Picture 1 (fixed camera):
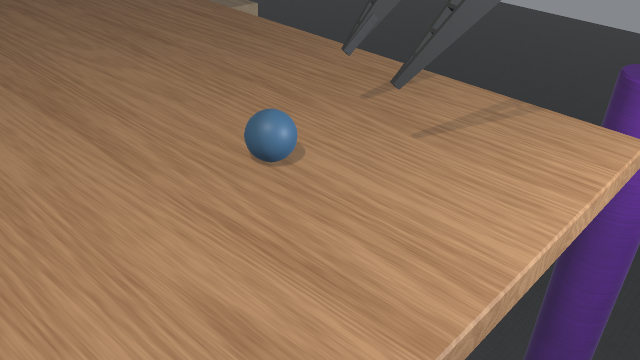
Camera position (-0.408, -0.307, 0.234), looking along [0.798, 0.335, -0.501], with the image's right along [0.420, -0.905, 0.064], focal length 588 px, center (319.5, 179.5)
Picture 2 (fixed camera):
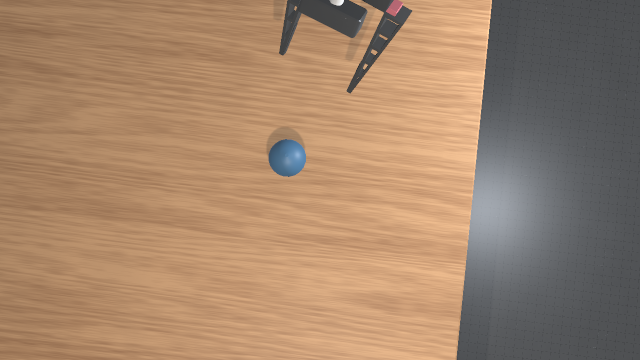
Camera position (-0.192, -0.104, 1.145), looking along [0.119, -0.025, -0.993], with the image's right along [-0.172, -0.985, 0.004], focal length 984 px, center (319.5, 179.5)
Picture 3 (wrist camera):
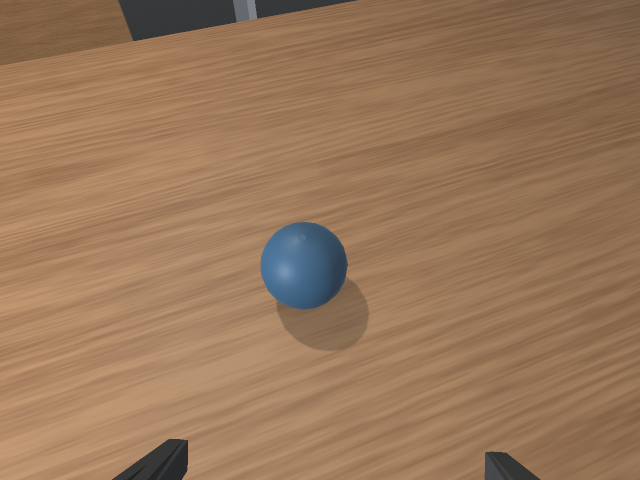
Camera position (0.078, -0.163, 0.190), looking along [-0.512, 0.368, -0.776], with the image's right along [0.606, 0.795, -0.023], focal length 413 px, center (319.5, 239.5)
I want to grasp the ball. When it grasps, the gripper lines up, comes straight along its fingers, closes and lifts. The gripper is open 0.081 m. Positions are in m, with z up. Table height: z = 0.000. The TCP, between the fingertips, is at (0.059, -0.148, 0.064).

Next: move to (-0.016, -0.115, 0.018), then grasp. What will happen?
It slips out as the fingers close.
